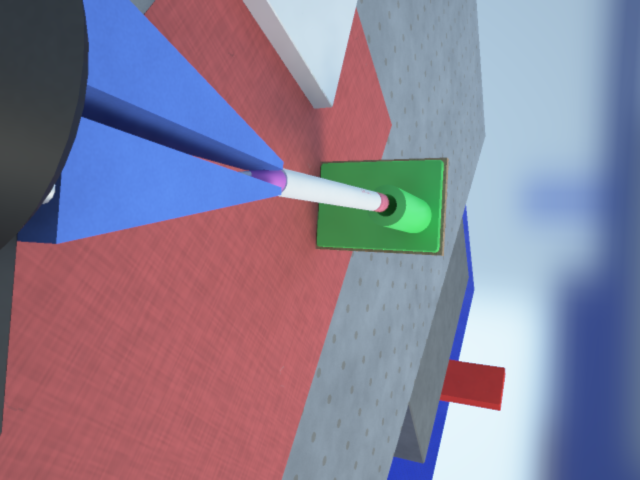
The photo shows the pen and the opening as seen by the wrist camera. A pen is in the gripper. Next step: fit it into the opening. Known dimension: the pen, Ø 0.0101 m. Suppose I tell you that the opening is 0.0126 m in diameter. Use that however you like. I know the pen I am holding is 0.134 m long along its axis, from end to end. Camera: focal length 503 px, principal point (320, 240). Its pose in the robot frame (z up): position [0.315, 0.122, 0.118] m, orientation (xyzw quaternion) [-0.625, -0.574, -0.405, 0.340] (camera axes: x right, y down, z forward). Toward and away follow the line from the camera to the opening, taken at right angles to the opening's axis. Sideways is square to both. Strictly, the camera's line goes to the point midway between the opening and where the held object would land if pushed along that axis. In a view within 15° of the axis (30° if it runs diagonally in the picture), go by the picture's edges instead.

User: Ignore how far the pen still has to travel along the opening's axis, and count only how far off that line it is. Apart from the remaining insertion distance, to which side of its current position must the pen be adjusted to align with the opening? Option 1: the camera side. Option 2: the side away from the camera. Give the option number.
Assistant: 1
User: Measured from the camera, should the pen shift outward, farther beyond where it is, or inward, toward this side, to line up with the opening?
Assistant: Inward
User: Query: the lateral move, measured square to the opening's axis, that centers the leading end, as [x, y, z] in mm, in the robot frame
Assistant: [1.0, -0.2, 2.1]
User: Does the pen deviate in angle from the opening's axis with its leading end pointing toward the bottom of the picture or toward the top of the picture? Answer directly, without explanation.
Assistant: up
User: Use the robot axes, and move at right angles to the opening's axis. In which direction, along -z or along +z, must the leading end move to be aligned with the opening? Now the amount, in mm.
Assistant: +z, 2.1 mm
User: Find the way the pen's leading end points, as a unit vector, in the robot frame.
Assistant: [0.11, 0.99, 0.00]
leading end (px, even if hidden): (380, 202)
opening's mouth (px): (385, 205)
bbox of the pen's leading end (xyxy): [373, 195, 387, 210]
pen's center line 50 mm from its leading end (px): (344, 195)
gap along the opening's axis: 3.5 mm
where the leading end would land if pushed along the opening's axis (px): (382, 203)
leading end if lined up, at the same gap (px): (383, 204)
